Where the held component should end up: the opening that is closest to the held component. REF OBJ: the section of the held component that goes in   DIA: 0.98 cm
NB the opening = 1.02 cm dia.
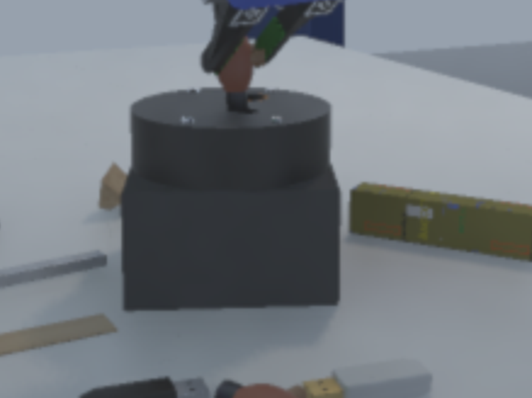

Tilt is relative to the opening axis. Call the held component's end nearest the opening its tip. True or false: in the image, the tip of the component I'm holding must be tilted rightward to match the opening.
False
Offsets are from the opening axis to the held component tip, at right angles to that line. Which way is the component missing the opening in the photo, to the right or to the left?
It's missing it to the left.
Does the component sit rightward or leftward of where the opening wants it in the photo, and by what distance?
Leftward, 5 mm
